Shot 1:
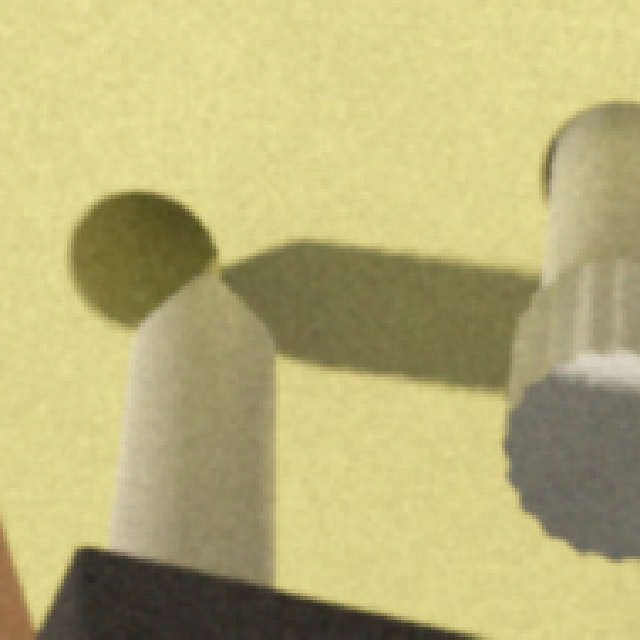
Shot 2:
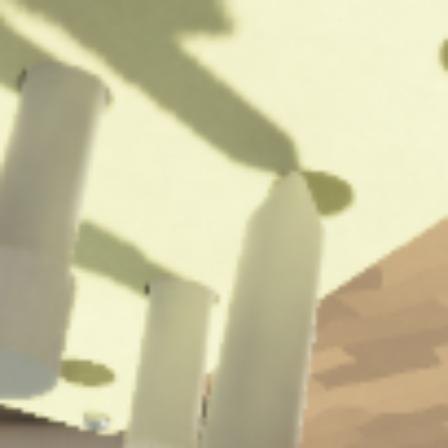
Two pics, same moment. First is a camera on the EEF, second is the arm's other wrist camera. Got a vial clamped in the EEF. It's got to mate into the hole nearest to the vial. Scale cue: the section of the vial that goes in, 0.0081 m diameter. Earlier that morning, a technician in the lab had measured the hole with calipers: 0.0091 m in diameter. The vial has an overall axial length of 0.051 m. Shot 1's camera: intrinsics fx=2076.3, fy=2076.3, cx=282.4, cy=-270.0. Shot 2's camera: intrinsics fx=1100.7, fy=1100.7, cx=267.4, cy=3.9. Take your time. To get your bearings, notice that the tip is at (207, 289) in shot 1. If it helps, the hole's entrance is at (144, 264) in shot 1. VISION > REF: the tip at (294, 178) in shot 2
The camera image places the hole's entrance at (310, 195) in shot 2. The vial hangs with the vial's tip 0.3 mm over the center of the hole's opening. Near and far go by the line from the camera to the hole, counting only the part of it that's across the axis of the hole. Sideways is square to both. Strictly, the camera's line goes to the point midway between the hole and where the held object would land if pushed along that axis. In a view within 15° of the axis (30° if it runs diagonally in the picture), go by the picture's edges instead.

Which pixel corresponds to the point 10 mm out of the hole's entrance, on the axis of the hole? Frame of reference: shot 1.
(102, 348)

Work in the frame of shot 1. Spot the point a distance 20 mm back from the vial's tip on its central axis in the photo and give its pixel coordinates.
(194, 504)

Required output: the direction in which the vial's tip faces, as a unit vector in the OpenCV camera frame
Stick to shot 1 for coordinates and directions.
[0.00, -0.28, 0.96]

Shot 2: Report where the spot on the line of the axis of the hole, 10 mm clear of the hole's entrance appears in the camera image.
(306, 280)

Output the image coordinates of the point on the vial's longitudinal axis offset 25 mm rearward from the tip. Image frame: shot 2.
(258, 390)

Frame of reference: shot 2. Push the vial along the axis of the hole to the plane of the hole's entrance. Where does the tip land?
(294, 175)

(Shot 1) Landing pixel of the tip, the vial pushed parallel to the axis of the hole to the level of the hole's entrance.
(208, 287)

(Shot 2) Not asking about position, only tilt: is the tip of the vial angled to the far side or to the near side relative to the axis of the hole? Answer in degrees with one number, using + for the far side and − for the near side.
9

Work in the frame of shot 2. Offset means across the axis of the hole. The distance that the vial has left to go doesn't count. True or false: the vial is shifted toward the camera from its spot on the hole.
True

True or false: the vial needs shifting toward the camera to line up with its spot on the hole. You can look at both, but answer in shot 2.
False

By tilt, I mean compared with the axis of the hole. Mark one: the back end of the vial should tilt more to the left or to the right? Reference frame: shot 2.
right

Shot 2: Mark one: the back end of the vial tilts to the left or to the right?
left

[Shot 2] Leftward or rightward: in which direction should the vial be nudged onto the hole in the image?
Rightward

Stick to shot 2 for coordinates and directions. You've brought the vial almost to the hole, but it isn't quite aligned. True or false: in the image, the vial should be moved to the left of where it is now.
False
